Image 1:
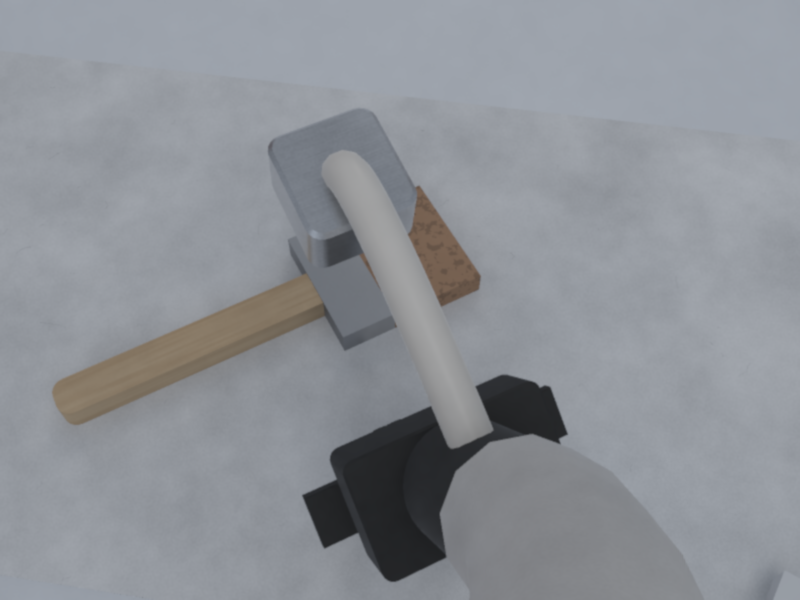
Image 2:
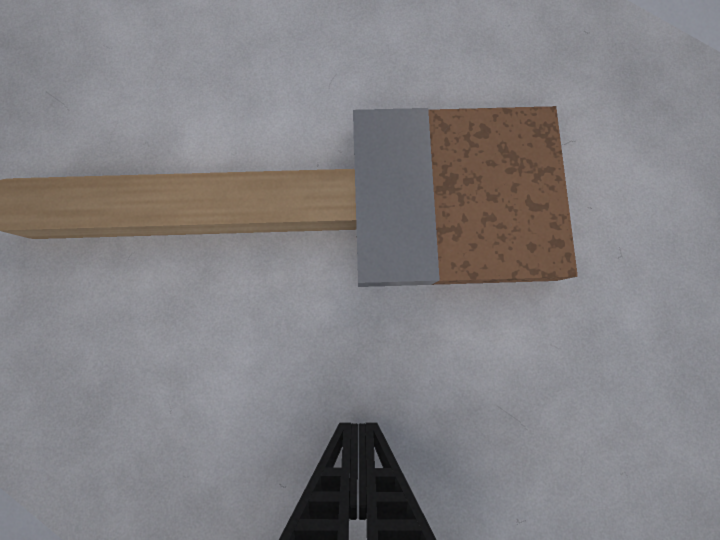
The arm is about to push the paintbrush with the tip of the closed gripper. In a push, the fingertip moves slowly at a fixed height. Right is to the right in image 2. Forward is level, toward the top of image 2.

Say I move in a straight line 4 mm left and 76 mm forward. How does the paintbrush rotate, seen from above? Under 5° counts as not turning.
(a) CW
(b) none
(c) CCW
b

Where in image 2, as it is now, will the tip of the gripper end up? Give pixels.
[348, 202]

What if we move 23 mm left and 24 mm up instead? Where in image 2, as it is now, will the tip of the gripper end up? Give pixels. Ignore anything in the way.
[265, 459]

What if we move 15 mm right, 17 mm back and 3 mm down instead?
[406, 481]

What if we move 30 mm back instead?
[358, 531]
